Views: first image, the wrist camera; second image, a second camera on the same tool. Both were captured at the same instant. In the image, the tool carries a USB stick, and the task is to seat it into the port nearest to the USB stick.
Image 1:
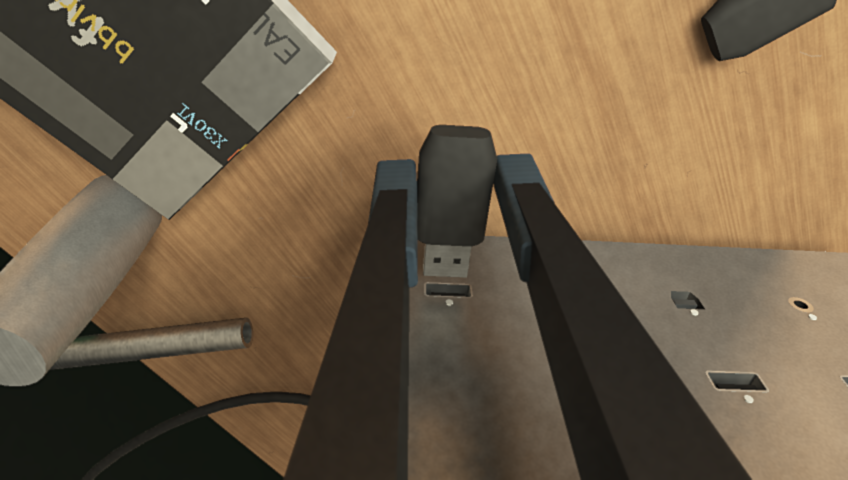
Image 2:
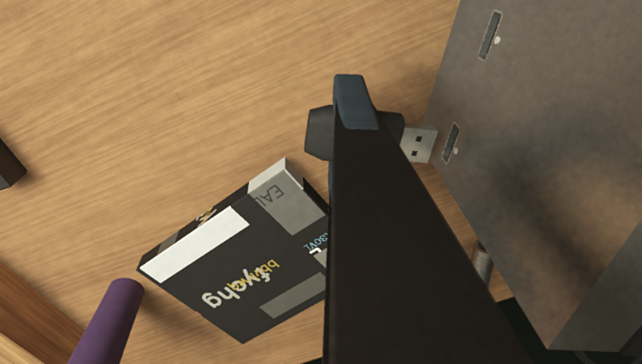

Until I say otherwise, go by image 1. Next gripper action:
Shift the USB stick 2 mm to the right. Then push it straight in.
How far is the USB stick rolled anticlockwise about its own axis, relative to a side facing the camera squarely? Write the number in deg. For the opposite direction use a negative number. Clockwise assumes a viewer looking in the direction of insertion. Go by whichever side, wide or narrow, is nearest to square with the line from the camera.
7
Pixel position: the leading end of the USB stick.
(444, 272)
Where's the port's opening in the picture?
(448, 290)
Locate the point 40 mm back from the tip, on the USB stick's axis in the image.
(460, 137)
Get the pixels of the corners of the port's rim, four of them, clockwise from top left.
(425, 283), (469, 285), (471, 297), (426, 295)
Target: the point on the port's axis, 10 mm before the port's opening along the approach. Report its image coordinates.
(451, 262)
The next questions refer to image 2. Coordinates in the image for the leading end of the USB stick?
(431, 144)
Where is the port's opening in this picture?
(450, 143)
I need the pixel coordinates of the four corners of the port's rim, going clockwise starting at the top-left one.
(454, 122), (459, 129), (447, 163), (442, 156)
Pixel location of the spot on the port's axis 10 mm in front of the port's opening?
(421, 140)
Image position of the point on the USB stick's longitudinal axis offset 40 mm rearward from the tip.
(311, 131)
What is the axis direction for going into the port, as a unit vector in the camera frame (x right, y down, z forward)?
[0.99, 0.09, 0.14]
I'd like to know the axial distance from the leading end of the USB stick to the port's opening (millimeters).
6 mm
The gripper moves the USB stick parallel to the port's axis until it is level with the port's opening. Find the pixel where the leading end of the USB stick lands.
(448, 146)
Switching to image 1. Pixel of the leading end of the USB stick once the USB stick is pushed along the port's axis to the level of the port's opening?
(442, 289)
